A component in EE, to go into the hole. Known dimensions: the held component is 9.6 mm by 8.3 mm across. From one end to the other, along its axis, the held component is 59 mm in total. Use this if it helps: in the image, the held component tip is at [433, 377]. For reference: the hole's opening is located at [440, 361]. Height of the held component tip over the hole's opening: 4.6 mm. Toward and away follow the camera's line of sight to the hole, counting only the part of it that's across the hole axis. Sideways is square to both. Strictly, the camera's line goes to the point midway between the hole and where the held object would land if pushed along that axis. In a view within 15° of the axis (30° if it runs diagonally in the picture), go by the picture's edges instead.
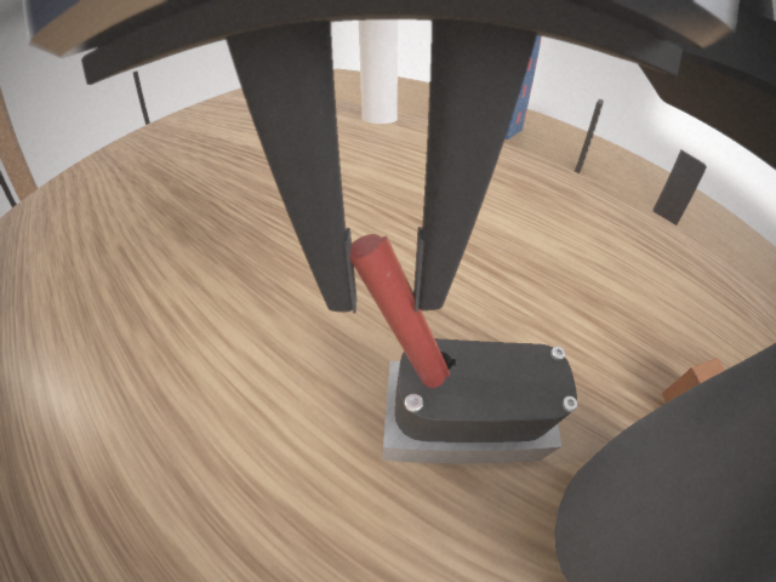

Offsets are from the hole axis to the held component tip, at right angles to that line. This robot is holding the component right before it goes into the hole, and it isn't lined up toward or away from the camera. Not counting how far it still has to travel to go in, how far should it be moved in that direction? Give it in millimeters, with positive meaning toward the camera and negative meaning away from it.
-10 mm
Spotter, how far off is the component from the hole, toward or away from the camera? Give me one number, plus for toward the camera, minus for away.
+10 mm
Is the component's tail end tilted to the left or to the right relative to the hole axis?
left
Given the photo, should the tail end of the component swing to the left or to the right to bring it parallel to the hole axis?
right
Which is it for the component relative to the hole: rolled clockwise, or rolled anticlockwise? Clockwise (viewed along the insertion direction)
anticlockwise
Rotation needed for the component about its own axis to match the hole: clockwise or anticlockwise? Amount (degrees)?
clockwise, 5°
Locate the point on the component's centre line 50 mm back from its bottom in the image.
[378, 273]
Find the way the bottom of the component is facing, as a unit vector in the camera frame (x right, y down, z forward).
[0.36, 0.67, 0.65]
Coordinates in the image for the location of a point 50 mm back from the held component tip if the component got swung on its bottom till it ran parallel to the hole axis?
[465, 271]
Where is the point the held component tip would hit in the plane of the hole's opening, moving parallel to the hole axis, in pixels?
[431, 383]
